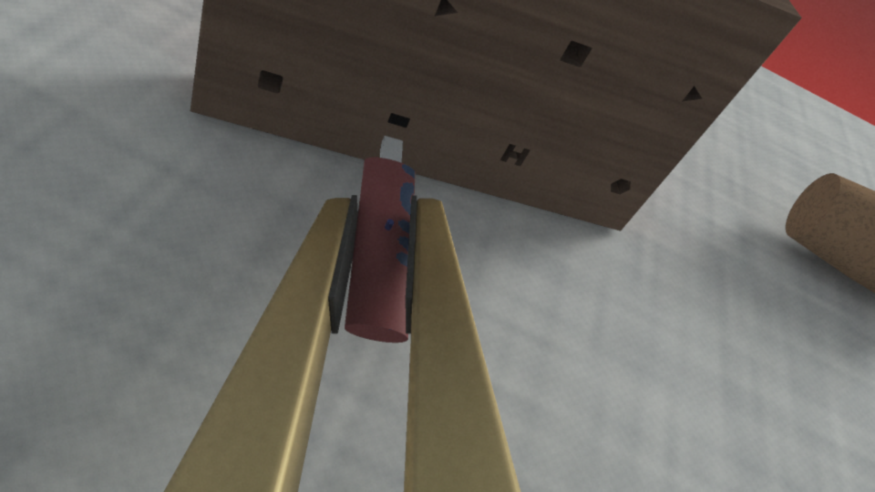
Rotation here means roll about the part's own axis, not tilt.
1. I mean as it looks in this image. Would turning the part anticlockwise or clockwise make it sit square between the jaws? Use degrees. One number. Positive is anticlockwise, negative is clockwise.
19.3

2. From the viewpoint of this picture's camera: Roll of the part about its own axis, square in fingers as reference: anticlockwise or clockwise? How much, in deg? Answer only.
Clockwise, 19.3 deg

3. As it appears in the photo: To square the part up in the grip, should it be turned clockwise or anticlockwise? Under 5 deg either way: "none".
Anticlockwise
